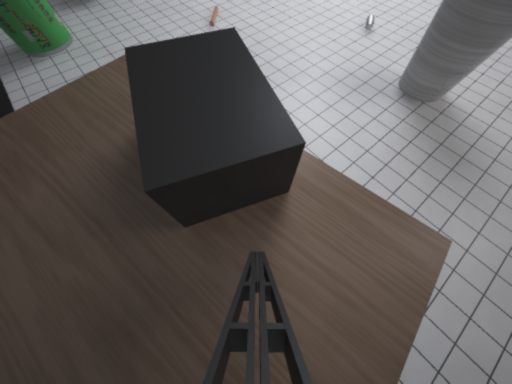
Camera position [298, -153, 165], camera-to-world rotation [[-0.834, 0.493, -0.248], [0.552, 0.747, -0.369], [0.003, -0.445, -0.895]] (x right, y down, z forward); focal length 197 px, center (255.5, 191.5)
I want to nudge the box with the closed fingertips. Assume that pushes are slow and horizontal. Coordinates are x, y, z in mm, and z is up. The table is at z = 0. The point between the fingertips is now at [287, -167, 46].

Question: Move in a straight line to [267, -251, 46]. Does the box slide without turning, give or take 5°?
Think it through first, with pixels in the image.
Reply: The push goes from [257, 256] to [217, 145].
In the image, it goes mostly up.
The center of mass is at [210, 123]. Projected to the push's height, it's at [207, 113].
The push's line passes through the center of mass.
Pushing up, through the center of mass, slides it with almost no turn.
Answer: Yes
